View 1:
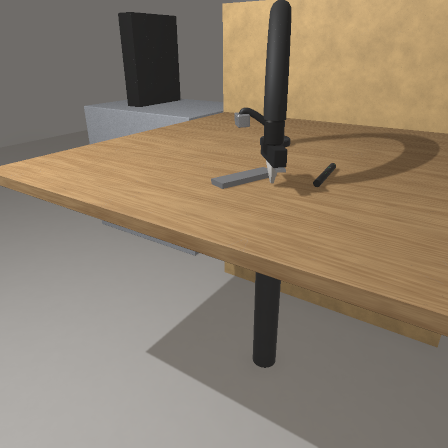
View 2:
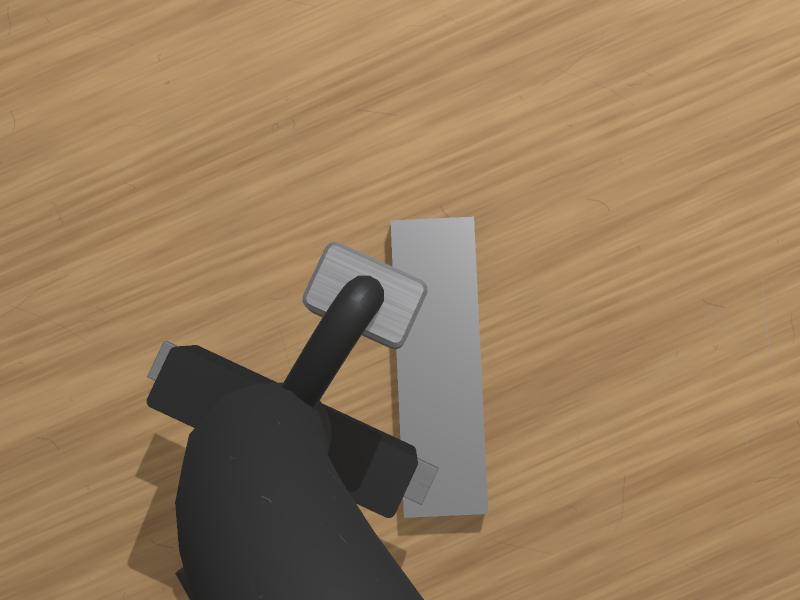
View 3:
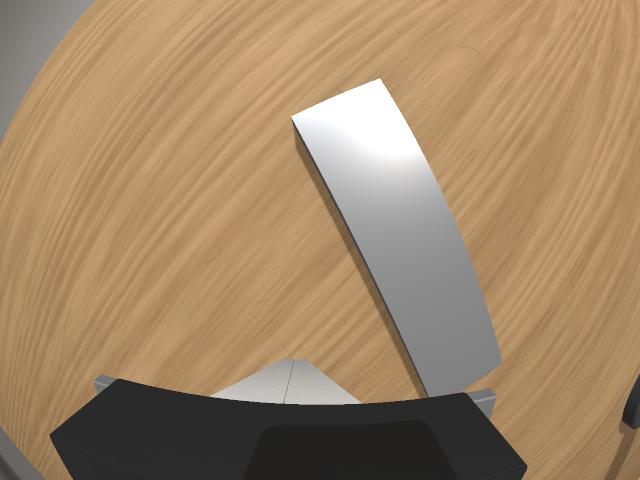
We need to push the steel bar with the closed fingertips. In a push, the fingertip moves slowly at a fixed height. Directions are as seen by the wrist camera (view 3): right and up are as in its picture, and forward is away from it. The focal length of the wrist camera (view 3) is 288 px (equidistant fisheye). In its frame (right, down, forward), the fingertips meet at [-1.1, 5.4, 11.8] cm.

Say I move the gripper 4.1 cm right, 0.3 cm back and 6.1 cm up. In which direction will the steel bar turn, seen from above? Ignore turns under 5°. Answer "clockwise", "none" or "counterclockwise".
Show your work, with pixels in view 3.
The push goes from [294, 363] to [392, 224].
In view 3, it goes mostly up.
The center of mass is at [414, 253].
The push's line passes left of the center of mass.
Pushing up, left of the center of mass, turns it clockwise.
Answer: clockwise
